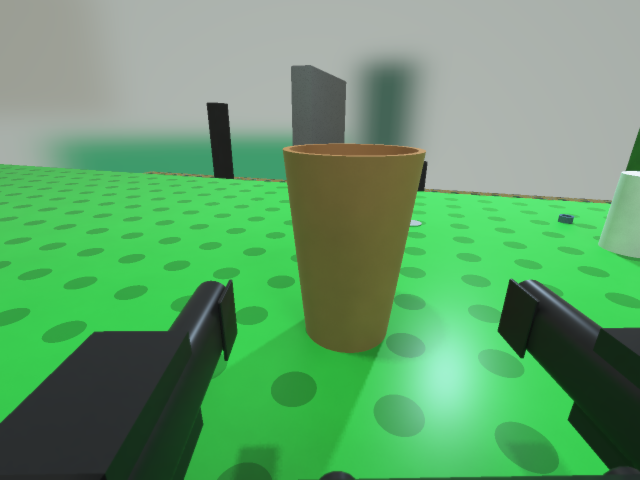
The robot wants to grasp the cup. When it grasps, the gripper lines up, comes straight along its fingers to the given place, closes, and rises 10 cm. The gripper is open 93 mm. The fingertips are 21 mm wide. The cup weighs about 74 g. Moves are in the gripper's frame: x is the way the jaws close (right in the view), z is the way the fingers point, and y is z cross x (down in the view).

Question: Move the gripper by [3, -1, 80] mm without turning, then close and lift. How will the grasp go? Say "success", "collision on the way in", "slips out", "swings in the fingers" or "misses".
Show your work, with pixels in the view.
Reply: Open fingertips: [271, 230] and [433, 230]
Their height above the table: 67 mm
Way in: clear.
The fingers overlap it by 32 mm from their tips.
Width at the pads: 66 mm
Once gripped, the pads press on it about 10° from head-on.
Weight: about 74 g
Center of mass: [348, 249]
The pads can hold that.
Answer: success

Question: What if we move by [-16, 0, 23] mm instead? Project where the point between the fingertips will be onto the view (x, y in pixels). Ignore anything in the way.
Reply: [321, 276]

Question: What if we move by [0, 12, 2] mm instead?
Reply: [367, 330]

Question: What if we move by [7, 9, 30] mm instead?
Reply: [373, 287]

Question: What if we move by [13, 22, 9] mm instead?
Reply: [396, 342]

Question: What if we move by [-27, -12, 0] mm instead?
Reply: [290, 276]

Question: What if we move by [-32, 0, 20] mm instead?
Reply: [282, 279]

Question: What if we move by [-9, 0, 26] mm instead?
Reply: [339, 273]

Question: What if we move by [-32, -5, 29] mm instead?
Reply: [283, 258]
